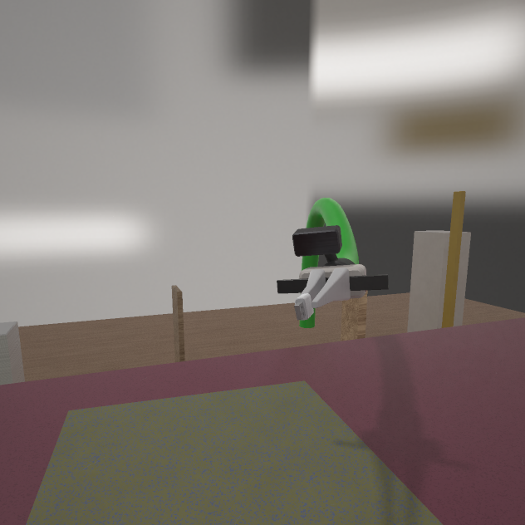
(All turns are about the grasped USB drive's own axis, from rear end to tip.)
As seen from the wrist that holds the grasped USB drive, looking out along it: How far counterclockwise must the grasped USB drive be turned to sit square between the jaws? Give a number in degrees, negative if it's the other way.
+8
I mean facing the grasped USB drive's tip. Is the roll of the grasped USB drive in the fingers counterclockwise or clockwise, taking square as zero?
counterclockwise
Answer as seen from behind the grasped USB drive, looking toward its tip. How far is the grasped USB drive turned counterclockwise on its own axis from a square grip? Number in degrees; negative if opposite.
-8
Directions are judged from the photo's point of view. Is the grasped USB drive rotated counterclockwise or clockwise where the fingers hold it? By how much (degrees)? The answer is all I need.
counterclockwise, 8 degrees
